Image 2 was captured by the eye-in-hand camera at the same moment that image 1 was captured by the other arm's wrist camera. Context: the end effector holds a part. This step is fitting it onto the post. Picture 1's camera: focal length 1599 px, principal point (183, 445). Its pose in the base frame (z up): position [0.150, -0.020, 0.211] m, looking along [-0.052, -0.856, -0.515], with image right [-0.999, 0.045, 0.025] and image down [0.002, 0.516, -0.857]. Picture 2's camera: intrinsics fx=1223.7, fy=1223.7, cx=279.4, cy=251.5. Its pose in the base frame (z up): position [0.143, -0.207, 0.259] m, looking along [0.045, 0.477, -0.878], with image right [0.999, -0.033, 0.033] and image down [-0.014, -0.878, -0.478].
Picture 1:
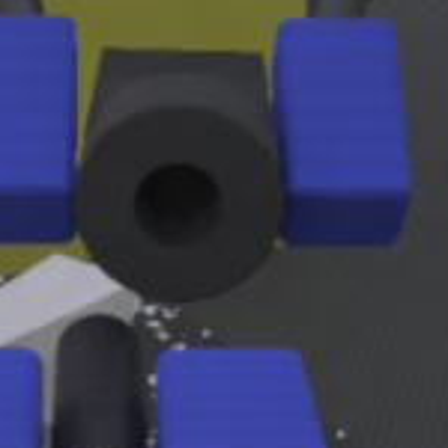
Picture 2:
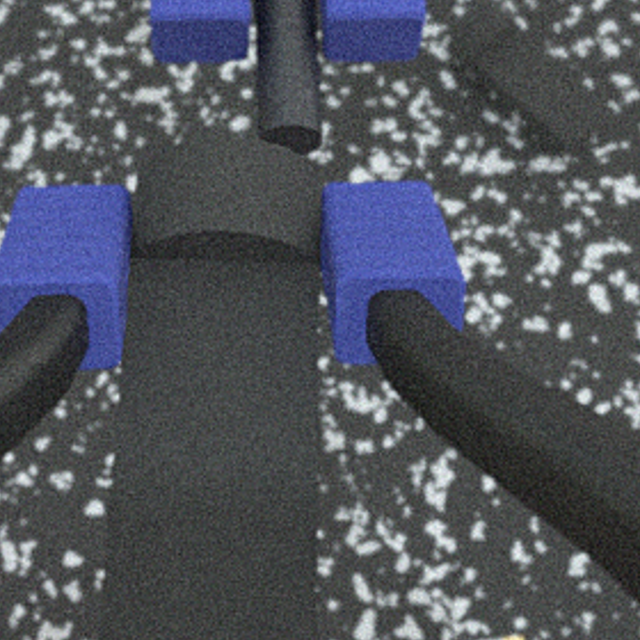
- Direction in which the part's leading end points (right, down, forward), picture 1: [-0.01, 0.47, -0.88]
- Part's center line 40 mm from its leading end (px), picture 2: (210, 611)
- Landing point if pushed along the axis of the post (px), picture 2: (227, 95)
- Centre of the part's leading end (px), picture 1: (178, 206)
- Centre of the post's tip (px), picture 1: (99, 353)

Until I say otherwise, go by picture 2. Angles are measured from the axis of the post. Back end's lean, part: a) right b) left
b

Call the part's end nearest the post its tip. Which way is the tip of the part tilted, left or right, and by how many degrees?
Right, 3 degrees

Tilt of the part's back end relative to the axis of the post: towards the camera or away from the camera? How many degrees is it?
Towards, 1°
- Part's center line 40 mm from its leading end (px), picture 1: (181, 81)
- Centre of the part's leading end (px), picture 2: (229, 182)

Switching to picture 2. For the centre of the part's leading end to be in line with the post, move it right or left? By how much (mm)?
Right, 6.3 mm

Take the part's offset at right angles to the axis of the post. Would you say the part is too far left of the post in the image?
Yes
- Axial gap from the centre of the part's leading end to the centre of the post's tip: 9.7 mm
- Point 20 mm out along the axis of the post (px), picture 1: (99, 265)
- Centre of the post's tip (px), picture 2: (290, 141)

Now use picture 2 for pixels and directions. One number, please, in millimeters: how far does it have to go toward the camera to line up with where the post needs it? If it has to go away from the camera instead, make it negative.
-9.5 mm

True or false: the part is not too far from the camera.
True
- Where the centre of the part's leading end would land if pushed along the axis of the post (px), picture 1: (183, 246)
